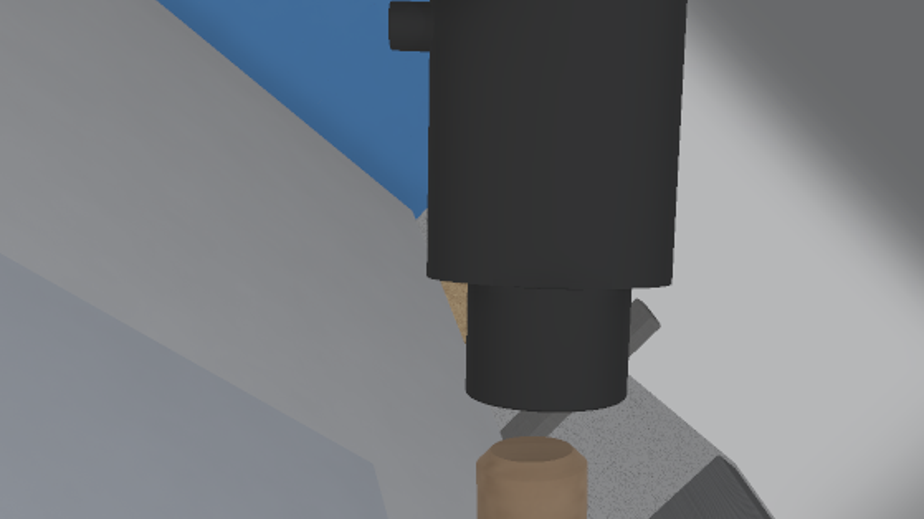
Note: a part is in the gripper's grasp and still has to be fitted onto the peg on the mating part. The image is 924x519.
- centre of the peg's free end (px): (531, 448)
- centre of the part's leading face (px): (546, 393)
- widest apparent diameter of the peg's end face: 82 px
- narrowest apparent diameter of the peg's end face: 26 px
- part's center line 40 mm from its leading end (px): (556, 76)
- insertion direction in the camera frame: [0.00, 0.98, 0.21]
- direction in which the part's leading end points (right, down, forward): [-0.03, 0.99, 0.17]
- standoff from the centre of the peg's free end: 10 mm
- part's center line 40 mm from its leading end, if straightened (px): (545, 75)
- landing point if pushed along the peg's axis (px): (546, 463)

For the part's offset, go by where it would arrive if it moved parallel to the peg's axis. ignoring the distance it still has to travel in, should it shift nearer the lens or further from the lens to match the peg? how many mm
further from the lens, 6 mm

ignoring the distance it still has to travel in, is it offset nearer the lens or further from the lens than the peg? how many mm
nearer the lens, 6 mm

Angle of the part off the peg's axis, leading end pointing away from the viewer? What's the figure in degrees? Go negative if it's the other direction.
-2

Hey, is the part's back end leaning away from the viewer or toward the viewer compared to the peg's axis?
away

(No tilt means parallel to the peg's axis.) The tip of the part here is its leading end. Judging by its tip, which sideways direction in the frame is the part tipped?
Left

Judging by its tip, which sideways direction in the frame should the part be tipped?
Right
